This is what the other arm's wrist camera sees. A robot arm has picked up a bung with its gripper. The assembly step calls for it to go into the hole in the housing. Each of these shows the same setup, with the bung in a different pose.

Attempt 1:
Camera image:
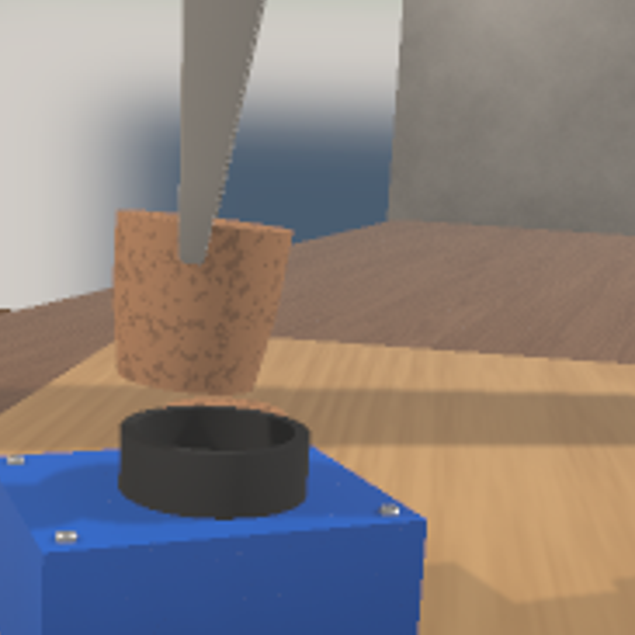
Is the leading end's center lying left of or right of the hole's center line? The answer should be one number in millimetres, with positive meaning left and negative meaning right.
6.4
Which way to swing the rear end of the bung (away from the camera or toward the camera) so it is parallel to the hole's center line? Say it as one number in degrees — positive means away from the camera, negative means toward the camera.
-2
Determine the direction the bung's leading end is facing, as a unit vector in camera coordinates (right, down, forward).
[-0.12, 0.98, 0.18]
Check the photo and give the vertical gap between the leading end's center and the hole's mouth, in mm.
12.0 mm

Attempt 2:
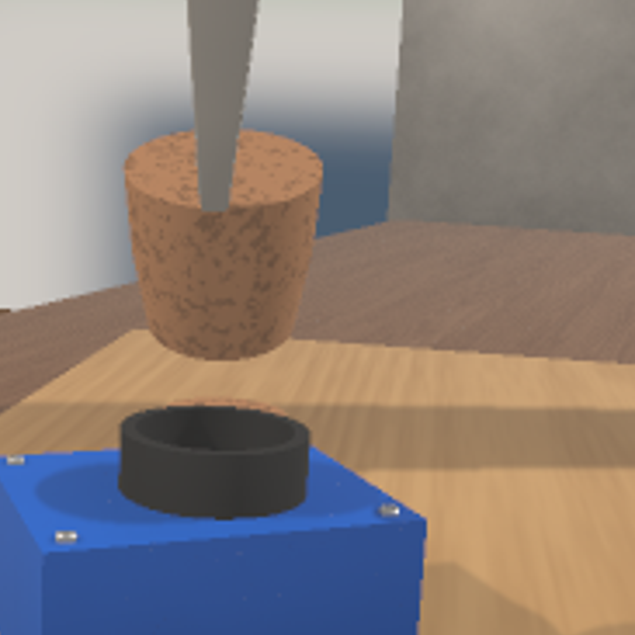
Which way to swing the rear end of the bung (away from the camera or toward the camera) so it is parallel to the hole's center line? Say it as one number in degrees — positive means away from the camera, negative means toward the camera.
21
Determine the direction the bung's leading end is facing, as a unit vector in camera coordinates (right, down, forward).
[0.01, 0.84, 0.55]
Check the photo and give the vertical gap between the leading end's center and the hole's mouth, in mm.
25.4 mm

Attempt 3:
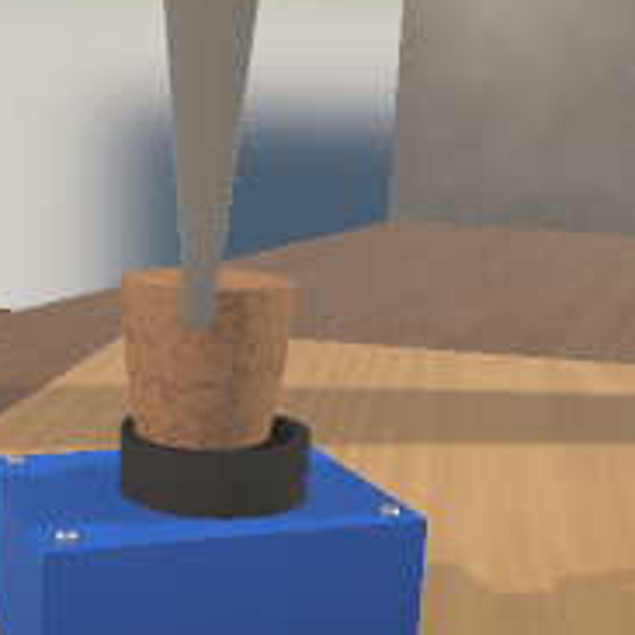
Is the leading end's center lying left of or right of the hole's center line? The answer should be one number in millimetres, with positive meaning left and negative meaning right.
2.6
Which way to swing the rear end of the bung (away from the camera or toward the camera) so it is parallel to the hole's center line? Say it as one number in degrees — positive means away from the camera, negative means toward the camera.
0
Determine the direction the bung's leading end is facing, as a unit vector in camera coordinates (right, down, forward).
[-0.03, 0.98, 0.21]
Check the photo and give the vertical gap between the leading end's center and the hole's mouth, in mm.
0.2 mm

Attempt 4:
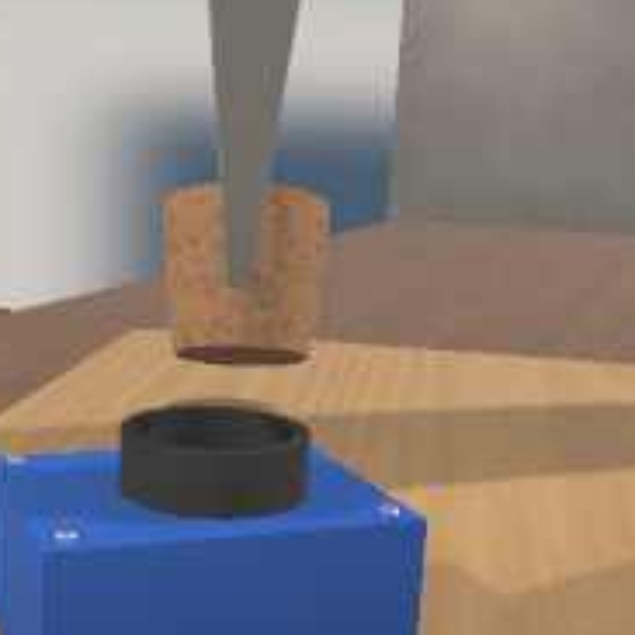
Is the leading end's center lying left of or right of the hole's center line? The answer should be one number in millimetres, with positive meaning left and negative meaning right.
-4.6
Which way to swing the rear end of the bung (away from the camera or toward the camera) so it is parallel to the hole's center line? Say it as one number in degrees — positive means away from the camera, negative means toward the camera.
-20
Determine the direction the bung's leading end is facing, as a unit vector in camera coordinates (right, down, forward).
[-0.04, 0.99, -0.14]
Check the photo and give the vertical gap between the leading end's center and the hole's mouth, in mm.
15.4 mm

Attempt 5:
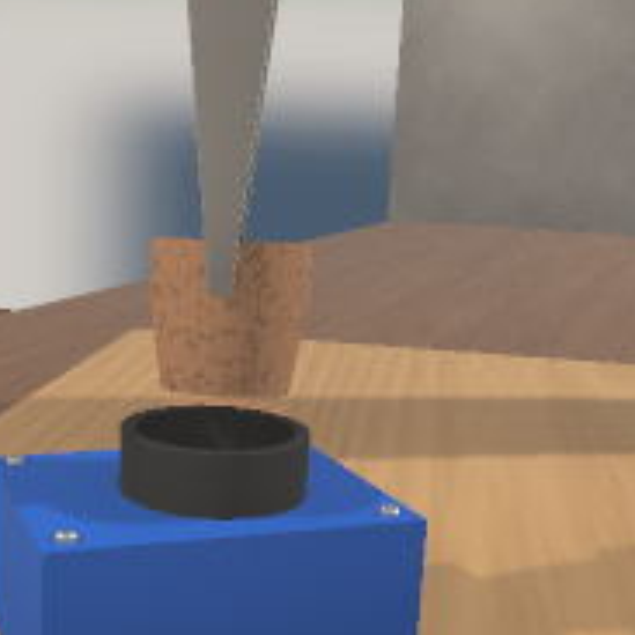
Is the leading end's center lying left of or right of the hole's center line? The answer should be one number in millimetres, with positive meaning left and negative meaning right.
-1.6
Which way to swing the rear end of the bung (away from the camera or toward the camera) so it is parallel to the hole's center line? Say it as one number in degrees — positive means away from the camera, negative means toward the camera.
-7
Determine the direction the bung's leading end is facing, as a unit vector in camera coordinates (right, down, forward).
[-0.05, 0.99, 0.10]
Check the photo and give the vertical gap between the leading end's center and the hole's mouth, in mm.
6.2 mm

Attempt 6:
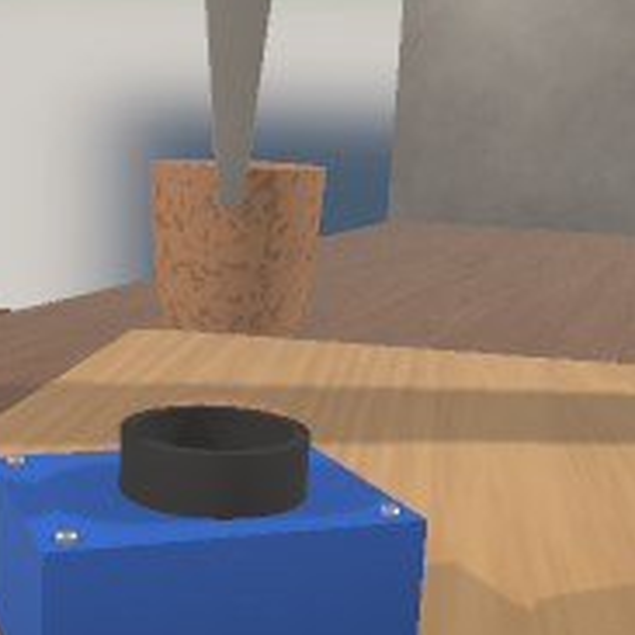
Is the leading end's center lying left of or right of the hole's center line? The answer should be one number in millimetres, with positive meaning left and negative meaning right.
-2.1
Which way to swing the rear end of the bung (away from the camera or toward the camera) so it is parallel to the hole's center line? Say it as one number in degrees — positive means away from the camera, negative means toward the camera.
0
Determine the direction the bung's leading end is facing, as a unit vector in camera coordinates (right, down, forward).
[-0.04, 0.97, 0.22]
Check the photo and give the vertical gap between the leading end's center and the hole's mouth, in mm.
22.7 mm

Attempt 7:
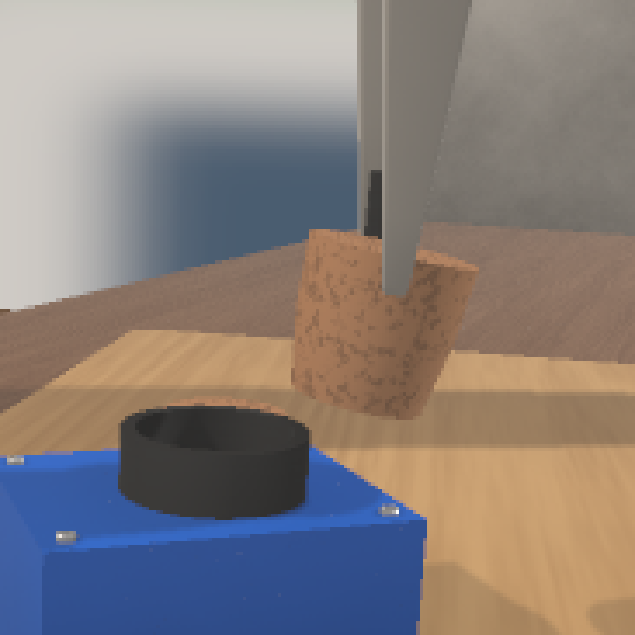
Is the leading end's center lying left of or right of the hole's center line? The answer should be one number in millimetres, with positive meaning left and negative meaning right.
-28.6
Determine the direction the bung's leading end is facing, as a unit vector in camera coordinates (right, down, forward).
[-0.21, 0.95, 0.22]
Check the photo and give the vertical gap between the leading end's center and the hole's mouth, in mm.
7.5 mm
